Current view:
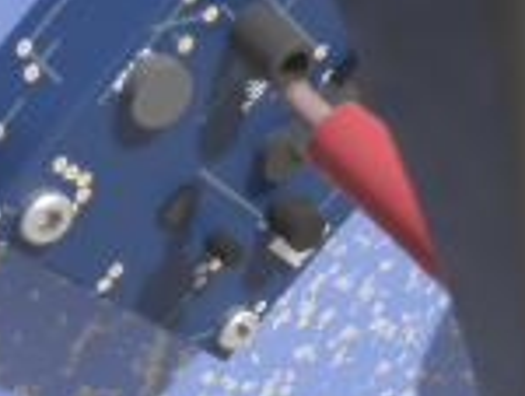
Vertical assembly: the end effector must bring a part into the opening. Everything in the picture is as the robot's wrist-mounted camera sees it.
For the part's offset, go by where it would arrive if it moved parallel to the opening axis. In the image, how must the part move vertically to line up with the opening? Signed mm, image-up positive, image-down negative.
+2.2 mm

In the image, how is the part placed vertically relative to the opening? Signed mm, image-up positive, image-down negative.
-2.2 mm

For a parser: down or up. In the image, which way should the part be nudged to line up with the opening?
up

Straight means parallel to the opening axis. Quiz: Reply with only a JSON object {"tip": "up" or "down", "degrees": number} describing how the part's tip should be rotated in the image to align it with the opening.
{"tip": "down", "degrees": 2}

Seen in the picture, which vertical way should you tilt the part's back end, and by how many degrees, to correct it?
Up, 2°

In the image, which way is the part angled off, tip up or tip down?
Tip up

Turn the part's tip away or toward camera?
away
